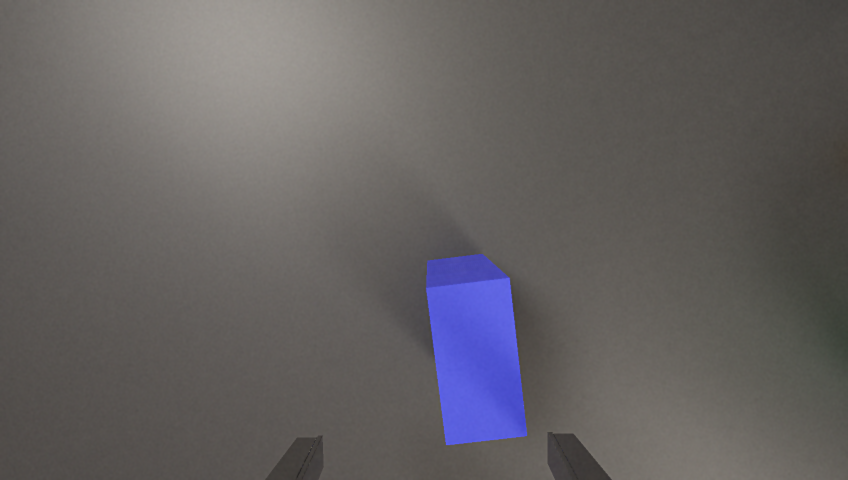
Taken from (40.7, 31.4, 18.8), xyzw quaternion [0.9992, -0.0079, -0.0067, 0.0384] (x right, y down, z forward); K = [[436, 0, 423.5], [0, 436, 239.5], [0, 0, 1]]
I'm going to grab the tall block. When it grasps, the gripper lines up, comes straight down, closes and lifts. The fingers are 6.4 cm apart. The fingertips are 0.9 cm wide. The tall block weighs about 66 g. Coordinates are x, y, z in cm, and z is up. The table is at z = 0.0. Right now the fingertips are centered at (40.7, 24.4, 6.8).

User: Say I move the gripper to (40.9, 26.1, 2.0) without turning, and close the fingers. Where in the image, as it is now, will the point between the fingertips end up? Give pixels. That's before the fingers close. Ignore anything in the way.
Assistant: (437, 339)

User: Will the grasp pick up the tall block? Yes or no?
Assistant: Yes

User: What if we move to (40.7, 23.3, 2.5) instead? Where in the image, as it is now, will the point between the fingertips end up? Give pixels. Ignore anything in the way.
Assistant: (433, 414)
